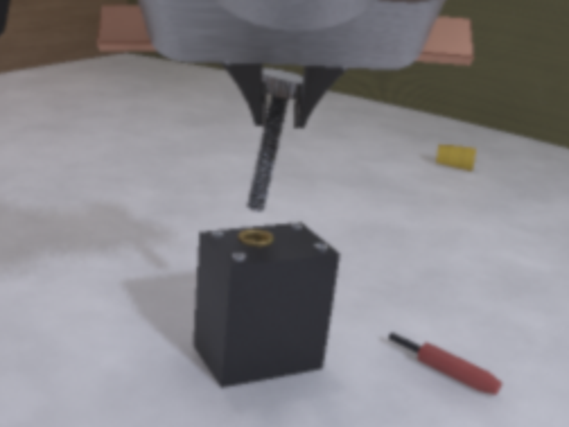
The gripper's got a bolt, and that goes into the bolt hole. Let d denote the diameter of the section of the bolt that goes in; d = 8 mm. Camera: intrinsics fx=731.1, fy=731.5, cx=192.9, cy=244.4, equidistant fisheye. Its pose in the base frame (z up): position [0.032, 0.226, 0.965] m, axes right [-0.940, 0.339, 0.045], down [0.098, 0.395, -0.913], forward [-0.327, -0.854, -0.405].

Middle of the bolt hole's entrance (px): (256, 235)
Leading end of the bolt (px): (255, 208)
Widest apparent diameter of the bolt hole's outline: 24 px
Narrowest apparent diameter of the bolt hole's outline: 9 px
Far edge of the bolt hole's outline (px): (256, 231)
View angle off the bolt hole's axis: 67°
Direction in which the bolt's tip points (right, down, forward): [-0.17, 0.89, 0.41]
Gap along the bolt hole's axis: 6.0 mm
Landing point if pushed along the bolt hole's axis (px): (254, 221)
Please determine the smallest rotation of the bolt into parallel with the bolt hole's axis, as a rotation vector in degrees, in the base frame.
[3, 7, 0]
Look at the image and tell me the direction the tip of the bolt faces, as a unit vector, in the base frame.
[0.12, -0.06, -0.99]
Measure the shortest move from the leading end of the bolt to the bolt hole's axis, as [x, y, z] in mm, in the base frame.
[5.2, 13.4, 0.0]
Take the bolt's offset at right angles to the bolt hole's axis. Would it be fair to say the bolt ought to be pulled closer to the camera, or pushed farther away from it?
pulled
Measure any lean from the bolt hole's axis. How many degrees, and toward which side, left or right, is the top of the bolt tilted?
7 degrees, right
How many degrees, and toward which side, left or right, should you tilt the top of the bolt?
7 degrees, left
